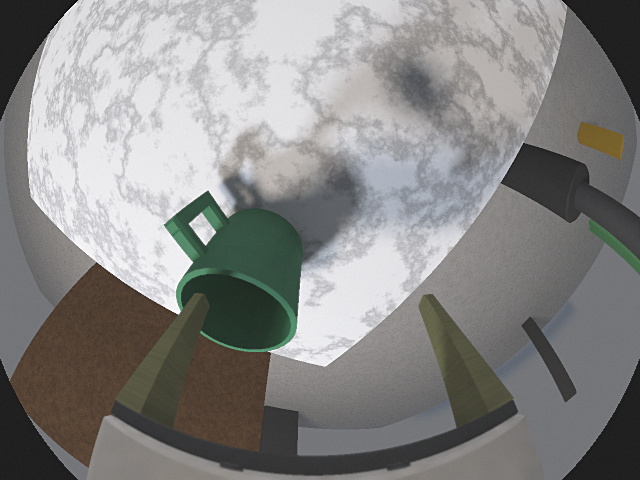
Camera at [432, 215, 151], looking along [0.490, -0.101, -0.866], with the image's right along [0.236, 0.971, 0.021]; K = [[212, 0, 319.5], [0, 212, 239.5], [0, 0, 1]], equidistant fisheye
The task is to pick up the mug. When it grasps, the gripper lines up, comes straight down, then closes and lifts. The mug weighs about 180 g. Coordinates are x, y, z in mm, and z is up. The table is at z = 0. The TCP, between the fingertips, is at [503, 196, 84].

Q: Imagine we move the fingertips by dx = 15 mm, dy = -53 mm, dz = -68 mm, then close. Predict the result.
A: It's held firmly, and lifts cleanly.
